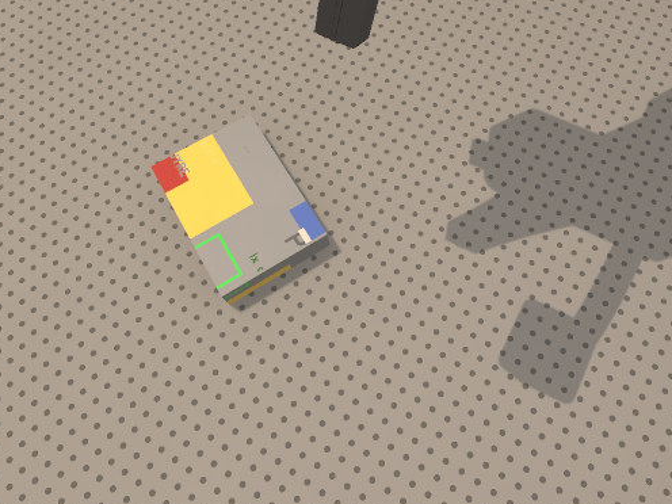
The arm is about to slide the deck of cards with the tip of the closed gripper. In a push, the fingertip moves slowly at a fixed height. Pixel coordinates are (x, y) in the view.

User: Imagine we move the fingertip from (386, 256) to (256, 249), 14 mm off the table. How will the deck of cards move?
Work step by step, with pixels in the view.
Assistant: In the view, it goes mostly left.
The center of mass is at (240, 205).
The push's line passes below the center of mass.
Pushing left, below the center of mass, turns it clockwise.
Answer: It slides, and turns clockwise by about 15° (seen from above).
